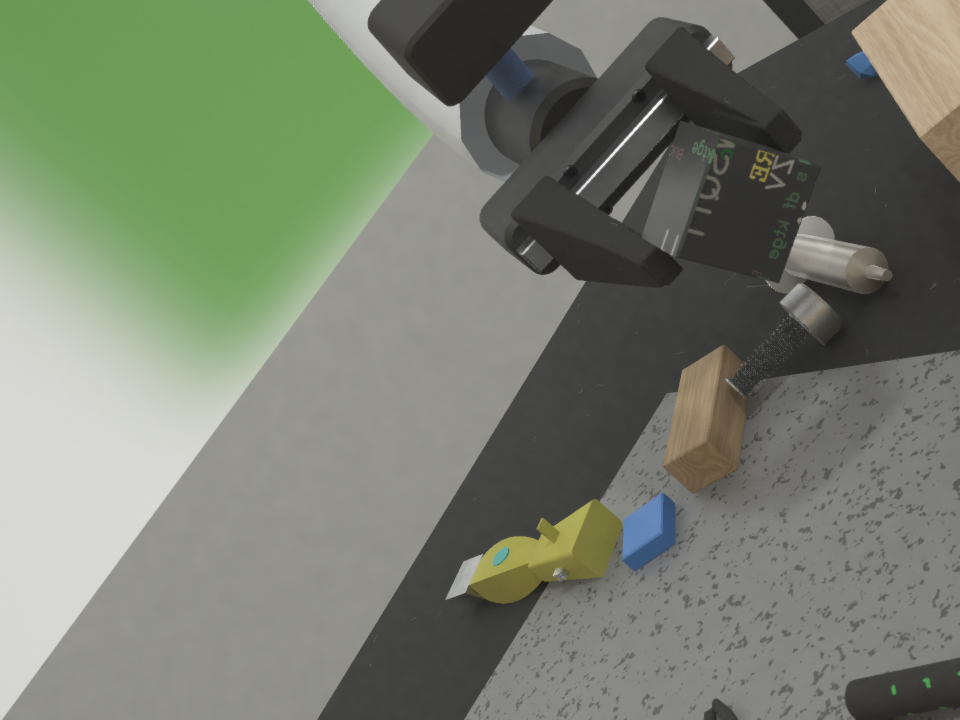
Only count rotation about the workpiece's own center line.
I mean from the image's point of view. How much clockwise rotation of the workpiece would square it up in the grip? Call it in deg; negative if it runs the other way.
+27

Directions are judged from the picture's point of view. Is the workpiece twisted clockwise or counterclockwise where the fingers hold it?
Counterclockwise

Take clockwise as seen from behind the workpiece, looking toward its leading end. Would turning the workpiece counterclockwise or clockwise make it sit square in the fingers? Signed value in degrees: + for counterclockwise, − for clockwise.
+27

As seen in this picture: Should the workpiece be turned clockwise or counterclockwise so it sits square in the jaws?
Clockwise
